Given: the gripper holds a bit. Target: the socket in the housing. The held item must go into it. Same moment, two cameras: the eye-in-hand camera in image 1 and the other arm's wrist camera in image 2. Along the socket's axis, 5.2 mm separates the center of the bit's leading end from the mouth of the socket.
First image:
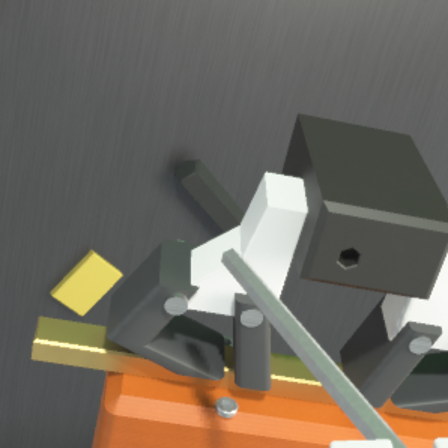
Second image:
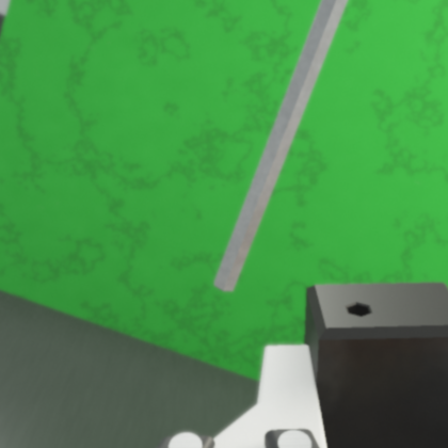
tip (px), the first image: (229, 256)
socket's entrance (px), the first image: (349, 258)
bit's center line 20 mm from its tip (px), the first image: (281, 318)
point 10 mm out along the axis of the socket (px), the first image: (358, 288)
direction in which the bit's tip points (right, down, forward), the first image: [-0.39, -0.51, 0.77]
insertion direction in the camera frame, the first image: [-0.03, -0.54, 0.84]
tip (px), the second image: (223, 286)
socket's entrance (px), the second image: (358, 309)
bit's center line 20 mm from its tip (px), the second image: (268, 170)
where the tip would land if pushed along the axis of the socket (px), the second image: (223, 314)
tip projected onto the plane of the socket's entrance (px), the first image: (228, 241)

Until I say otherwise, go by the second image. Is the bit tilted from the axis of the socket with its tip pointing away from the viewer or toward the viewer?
toward

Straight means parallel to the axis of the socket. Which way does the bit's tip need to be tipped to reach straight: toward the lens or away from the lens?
Away from the lens, by 6°.

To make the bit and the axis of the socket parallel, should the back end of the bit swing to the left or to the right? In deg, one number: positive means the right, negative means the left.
-20

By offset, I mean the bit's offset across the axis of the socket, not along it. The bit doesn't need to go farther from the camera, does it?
Yes, it does.

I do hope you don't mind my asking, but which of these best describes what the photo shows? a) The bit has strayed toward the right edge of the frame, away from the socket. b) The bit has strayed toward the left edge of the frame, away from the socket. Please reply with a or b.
b

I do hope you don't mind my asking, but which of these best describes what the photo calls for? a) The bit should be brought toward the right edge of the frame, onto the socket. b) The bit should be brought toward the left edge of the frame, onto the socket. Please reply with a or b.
a
